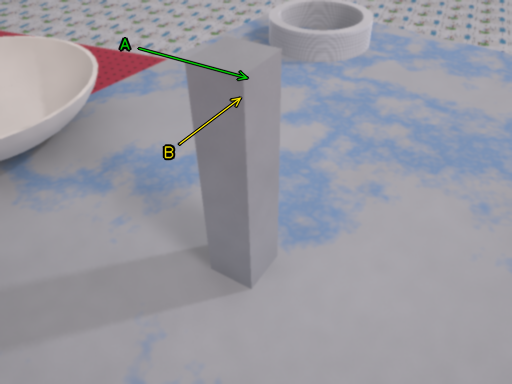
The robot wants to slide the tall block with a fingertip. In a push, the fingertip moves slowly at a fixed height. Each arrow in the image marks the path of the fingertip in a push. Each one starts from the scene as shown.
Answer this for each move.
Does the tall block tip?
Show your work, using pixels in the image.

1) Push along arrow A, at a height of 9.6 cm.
Center of mass: (240, 177)
Path: (138, 48) to (246, 77)
The push is 9.6 cm up, and the edge of the base is 1.1 cm past the center of mass.
Tipping takes table friction over about 0.1, and most tables have more.
Answer: Yes

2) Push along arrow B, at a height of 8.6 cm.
Center of mass: (240, 177)
Path: (179, 144) to (240, 98)
The push is 8.6 cm up, and the edge of the base is 1.2 cm past the center of mass.
Tipping takes table friction over about 0.1, and most tables have more.
Answer: Yes
